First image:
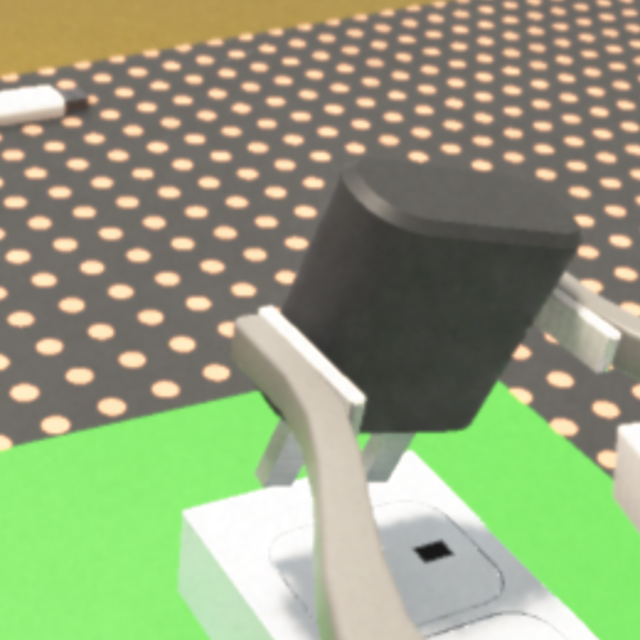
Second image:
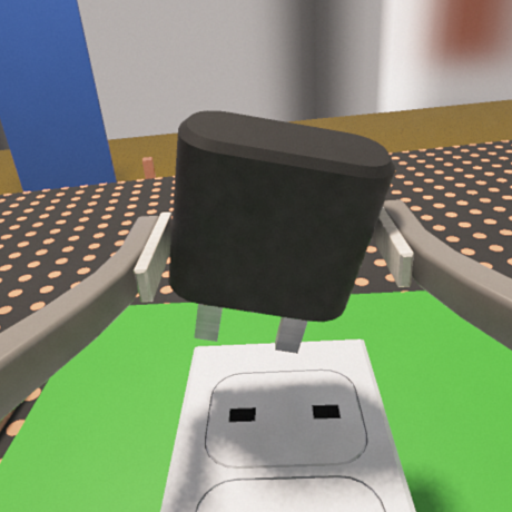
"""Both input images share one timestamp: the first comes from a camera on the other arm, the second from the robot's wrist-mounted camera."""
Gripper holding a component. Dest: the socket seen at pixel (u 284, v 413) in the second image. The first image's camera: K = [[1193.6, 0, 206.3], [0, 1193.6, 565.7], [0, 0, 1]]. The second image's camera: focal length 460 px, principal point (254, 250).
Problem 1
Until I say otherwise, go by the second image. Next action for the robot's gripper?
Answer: Swing the component's upper end 13° to the left and 9° further from the camera, pivoting on its lower end. Shift the component 8.5 mm to the right and 12.5 mm nearer to the camera. Then guide it straight in.
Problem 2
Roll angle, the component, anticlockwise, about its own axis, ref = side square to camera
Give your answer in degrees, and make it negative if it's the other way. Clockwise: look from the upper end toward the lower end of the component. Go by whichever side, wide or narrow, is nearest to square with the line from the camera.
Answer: 5
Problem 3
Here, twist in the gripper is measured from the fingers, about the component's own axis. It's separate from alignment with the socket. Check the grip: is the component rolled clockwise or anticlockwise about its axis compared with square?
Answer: clockwise
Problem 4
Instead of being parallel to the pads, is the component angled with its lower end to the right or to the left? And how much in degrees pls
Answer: 13° left
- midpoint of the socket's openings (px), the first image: (385, 566)
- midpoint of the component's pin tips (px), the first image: (321, 480)
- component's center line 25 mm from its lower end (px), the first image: (378, 373)
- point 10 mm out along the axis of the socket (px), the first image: (394, 525)
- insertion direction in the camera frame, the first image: [-0.06, 0.74, 0.67]
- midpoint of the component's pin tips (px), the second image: (246, 341)
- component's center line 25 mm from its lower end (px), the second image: (261, 270)
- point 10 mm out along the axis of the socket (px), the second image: (282, 384)
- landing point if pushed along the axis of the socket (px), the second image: (250, 382)
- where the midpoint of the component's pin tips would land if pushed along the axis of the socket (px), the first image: (312, 539)
